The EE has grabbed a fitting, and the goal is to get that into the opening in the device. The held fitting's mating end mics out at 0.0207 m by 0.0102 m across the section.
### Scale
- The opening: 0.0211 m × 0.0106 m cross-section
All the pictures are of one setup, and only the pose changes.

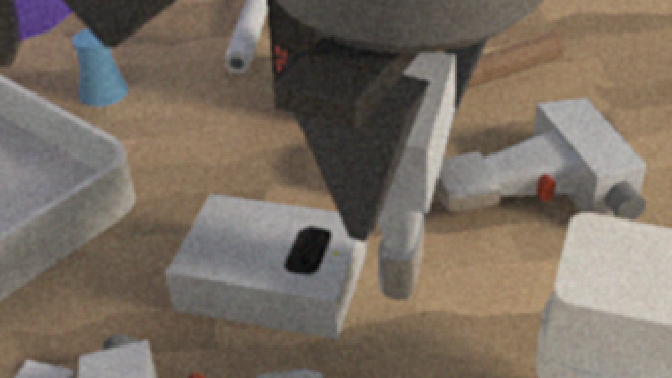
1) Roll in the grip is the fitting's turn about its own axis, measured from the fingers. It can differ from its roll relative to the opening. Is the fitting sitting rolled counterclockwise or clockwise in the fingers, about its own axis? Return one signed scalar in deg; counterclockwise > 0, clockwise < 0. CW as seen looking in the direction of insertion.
+14
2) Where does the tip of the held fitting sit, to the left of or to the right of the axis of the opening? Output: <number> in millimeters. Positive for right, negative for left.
+26.4
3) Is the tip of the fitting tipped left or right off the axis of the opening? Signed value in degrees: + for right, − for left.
0
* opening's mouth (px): (308,250)
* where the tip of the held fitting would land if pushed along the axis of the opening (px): (400,282)

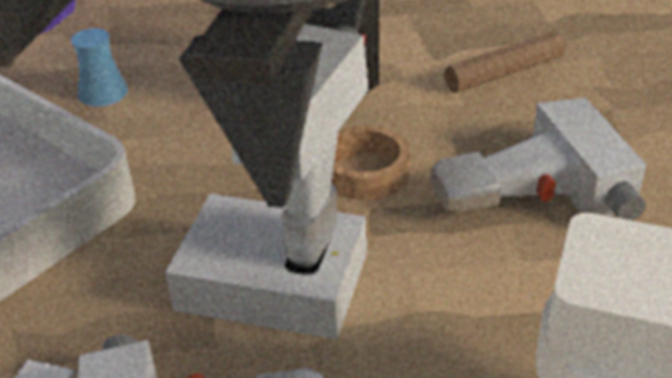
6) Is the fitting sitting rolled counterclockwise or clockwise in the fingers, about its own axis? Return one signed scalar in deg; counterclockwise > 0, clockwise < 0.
-9
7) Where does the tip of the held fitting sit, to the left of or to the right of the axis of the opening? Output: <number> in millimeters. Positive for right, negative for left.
+1.0
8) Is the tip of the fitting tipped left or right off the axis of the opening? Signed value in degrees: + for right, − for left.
0
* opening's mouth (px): (308,250)
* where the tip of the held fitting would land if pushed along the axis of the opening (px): (311,246)

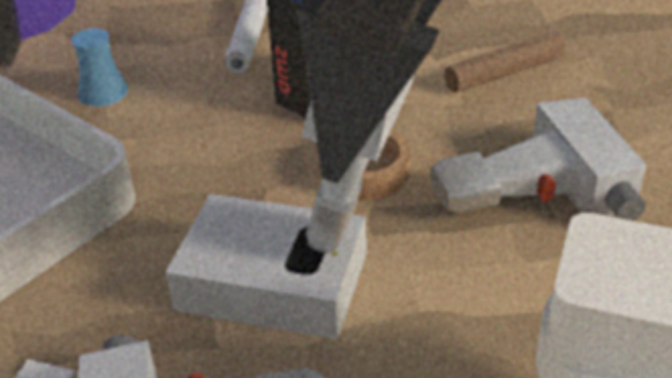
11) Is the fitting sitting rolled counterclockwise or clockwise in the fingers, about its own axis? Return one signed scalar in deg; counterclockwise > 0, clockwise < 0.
0
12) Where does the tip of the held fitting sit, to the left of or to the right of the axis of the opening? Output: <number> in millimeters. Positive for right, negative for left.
+6.0
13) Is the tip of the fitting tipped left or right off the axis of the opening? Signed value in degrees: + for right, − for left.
-13
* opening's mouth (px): (308,250)
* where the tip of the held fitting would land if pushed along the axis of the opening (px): (328,245)

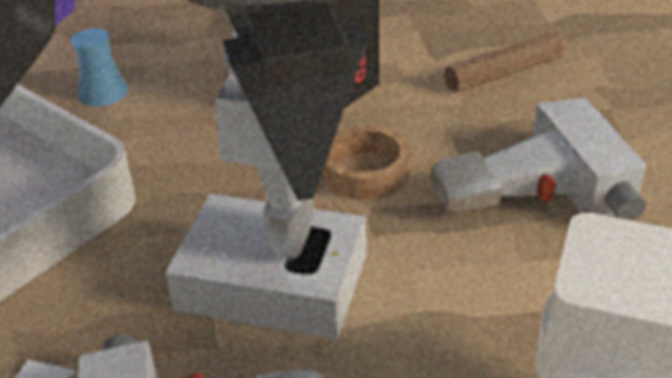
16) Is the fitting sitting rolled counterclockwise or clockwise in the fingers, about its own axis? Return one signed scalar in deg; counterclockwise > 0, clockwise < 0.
-27
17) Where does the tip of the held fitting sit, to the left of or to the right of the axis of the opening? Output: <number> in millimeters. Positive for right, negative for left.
-4.7
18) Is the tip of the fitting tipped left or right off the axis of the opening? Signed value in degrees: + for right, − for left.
0
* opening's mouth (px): (308,250)
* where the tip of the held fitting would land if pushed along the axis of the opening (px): (292,244)

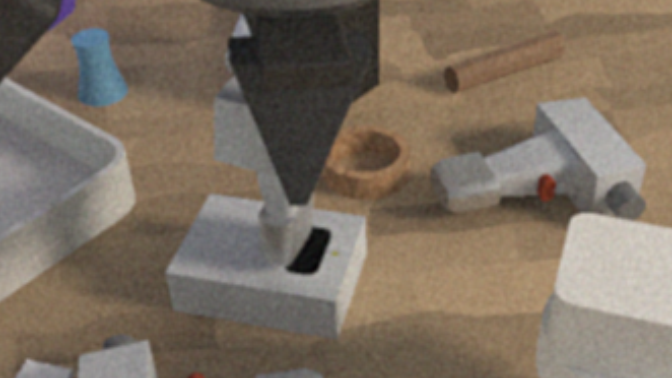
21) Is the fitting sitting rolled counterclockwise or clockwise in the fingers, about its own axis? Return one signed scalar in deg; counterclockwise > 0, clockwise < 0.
-30
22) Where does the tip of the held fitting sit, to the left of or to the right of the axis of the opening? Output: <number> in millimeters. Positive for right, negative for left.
-6.3
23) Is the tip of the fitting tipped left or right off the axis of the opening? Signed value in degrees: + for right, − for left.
-4
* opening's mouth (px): (308,250)
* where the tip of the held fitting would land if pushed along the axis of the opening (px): (287,254)

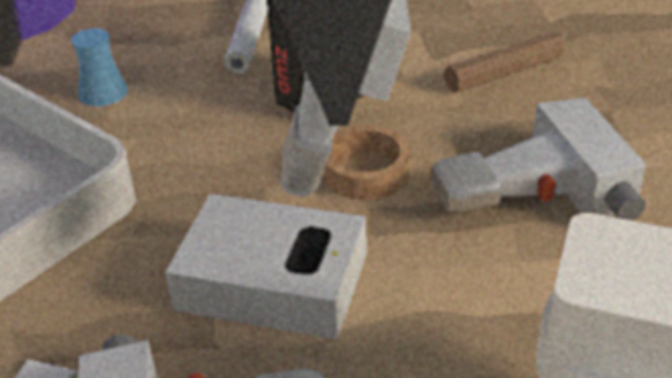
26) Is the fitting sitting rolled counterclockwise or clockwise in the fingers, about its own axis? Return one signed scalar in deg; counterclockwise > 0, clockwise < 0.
+1
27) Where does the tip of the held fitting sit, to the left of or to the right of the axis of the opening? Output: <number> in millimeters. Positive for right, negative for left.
-1.9
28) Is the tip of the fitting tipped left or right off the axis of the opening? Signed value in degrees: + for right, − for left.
-19
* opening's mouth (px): (308,250)
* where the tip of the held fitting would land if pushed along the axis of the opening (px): (302,248)

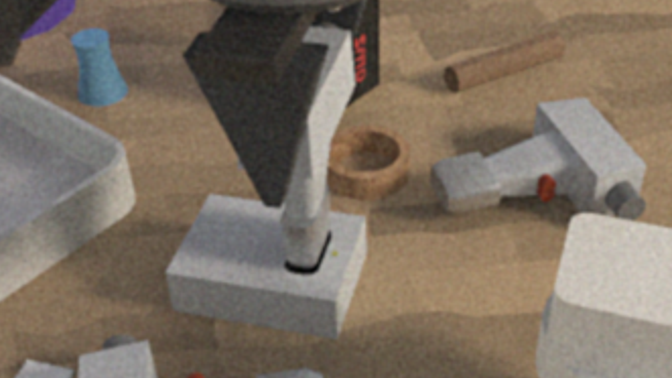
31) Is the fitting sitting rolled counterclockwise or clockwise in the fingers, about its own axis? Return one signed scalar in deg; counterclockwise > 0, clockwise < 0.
0
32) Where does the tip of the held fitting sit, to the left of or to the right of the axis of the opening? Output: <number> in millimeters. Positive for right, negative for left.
0.0
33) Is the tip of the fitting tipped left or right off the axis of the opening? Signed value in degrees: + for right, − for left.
0
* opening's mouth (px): (308,250)
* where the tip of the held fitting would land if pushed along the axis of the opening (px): (308,250)

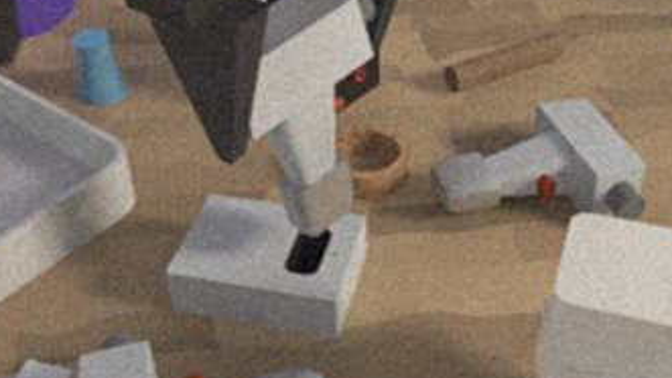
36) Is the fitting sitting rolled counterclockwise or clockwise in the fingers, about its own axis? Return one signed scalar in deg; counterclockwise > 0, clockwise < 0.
-7
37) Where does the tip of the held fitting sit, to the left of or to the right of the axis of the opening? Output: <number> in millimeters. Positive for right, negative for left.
+5.2
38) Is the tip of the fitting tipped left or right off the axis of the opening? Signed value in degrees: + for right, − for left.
+9
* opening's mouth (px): (308,250)
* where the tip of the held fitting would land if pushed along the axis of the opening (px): (326,249)
